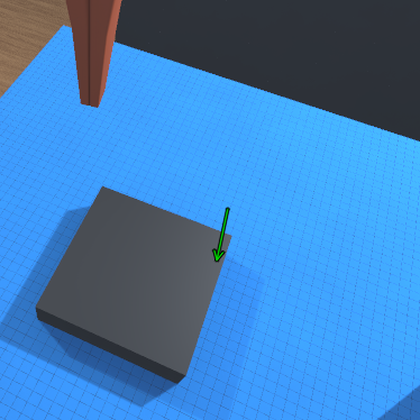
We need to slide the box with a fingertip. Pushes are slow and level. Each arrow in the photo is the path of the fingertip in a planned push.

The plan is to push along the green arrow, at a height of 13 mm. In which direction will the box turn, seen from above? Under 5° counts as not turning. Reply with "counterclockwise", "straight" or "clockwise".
clockwise
